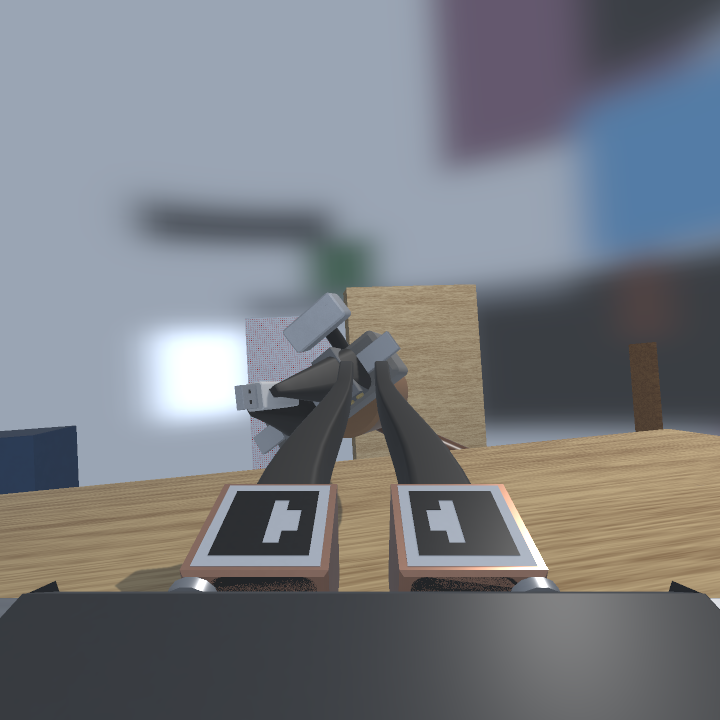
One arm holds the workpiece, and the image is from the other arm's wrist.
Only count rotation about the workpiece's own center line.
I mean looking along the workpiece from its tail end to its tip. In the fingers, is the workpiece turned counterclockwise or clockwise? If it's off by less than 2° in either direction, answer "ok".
counterclockwise
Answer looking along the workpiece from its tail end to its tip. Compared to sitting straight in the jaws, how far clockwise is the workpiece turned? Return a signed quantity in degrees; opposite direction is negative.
-28
